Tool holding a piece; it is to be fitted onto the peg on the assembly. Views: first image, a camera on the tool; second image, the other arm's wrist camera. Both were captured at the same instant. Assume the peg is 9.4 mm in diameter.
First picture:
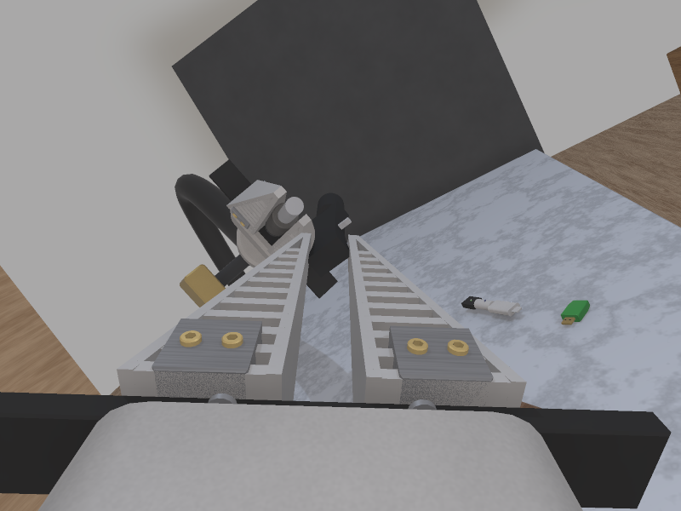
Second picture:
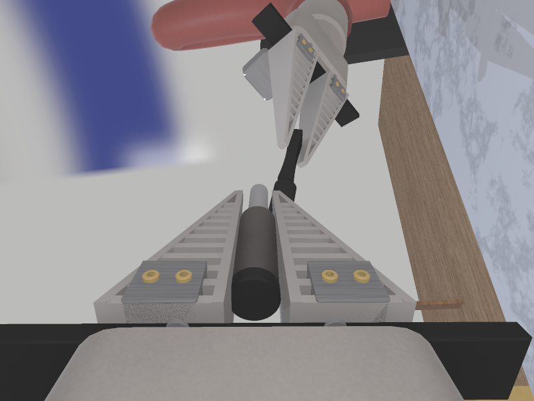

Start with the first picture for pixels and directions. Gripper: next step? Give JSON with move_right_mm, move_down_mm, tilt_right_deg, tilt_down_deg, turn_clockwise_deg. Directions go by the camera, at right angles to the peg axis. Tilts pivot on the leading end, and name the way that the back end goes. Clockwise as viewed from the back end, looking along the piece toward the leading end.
{"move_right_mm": -17.9, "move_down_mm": 0.1, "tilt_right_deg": 12, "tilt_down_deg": -26, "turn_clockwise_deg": 0}
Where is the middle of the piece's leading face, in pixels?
[330, 205]
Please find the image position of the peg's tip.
[294, 206]
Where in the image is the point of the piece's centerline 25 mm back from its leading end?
[330, 221]
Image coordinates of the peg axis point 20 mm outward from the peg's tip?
[300, 199]
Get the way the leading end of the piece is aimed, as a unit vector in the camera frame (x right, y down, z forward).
[-0.01, -0.40, 0.92]
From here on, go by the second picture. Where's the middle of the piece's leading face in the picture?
[280, 211]
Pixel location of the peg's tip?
[259, 192]
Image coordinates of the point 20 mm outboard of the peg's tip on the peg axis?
[259, 180]
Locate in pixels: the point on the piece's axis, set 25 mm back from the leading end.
[286, 180]
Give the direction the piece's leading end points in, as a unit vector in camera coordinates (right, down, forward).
[-0.19, 0.74, -0.64]
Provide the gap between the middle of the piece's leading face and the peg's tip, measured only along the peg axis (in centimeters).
0.49
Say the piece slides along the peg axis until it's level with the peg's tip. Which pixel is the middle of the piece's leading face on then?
[280, 215]
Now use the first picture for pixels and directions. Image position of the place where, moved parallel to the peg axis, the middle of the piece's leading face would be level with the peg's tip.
[328, 207]
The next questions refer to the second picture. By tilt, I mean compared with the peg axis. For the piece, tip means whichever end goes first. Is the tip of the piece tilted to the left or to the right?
The tip is tilted to the left.
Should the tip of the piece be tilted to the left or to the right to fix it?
The tip should be tilted to the right.
